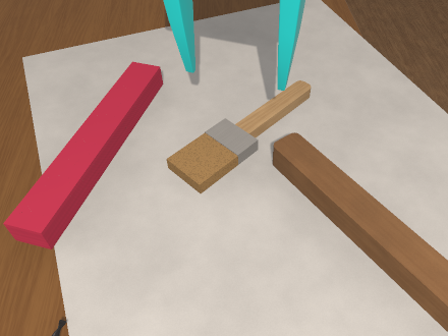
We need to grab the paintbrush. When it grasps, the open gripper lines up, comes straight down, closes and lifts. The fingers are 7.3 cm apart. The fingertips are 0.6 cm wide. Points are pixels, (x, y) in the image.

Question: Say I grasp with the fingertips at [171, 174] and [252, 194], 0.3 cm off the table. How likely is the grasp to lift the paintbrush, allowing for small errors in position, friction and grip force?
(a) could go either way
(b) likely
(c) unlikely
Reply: c
